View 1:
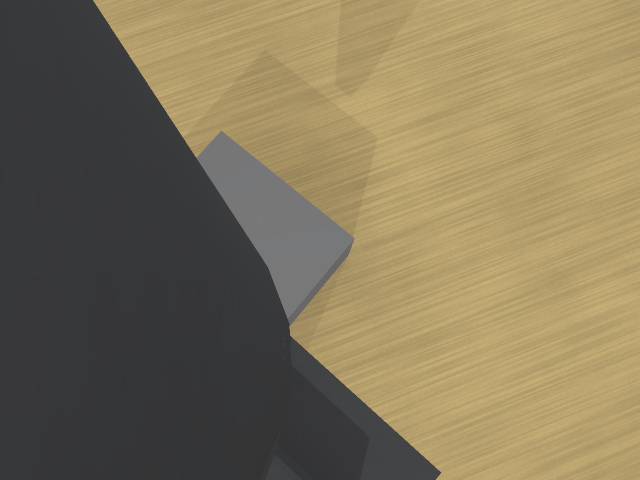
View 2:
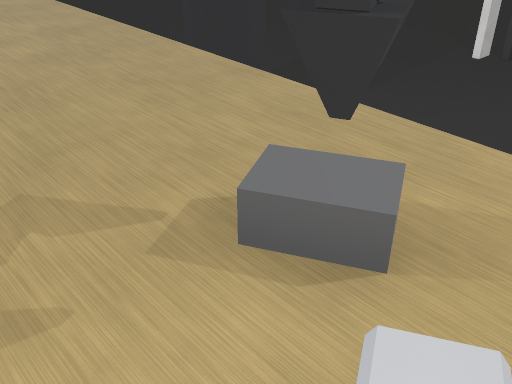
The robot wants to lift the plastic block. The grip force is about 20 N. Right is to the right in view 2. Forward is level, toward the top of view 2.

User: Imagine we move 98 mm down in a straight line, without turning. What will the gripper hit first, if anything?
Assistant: The table
